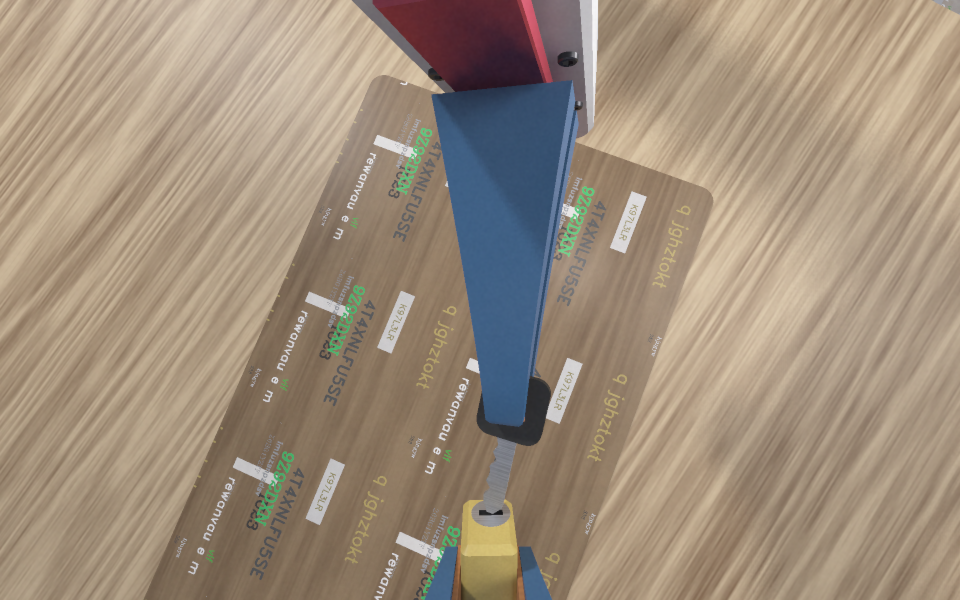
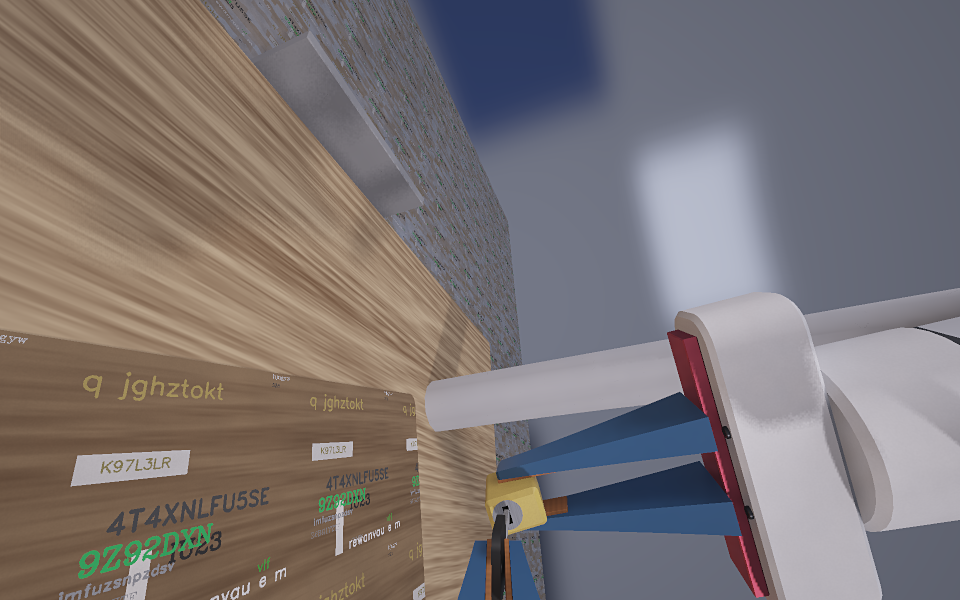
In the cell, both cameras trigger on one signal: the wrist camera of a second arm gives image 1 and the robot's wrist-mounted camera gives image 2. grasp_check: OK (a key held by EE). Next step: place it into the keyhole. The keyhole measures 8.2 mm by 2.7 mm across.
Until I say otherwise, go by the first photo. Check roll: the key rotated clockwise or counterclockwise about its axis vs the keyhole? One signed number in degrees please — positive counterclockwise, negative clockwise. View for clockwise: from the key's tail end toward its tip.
-17
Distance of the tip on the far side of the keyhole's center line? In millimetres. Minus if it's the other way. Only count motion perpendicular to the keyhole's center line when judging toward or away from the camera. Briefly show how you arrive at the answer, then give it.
The first photo: tip at [490, 511], keyhole at [490, 512]
The second photo: tip at [507, 516], keyhole at [507, 515]
Let g be the gap along the axis, d the offset away from the first photo's camera, and s the offset to the right in the first photo
s ≈ -0.2 mm
In the first photo it looks 0.5 mm out along the axis: 0.79 g + 0.61 d = 0.5
In the second photo it looks -0.2 mm across the axis (right is positive): -0.98 d - 0.21 s = -0.2
Solving: g = 0.4 mm, d = 0.2 mm
Answer: 0.2
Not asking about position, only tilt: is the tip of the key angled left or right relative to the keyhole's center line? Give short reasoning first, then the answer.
Tip at [490, 511]
30 mm back along its center line: [508, 429]
If it were straight, that would be at [490, 429]
The difference has a component of 17.5 px right
At about 2.99 px/mm, that's 17.5 / 2.99 = 5.9 mm
Its tail end leans asin(5.9 / 30) = 11° that way, so its tip points left
Answer: Left
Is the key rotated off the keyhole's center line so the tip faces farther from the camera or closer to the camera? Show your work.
If it were straight, the key would be seen about 53° from end-on
It's seen about 57° from end-on
Its tail end leans 57 - 53 = 4° farther from the camera, so its tip points closer to the camera
Answer: Closer
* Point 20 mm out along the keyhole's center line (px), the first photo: [491, 459]
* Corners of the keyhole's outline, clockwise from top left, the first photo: [478, 510], [502, 509], [503, 515], [478, 515]
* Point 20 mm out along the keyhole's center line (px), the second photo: [509, 543]
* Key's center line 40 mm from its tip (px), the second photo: [498, 559]
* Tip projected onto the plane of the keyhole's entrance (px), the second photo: [507, 515]
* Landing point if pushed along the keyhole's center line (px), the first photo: [490, 512]
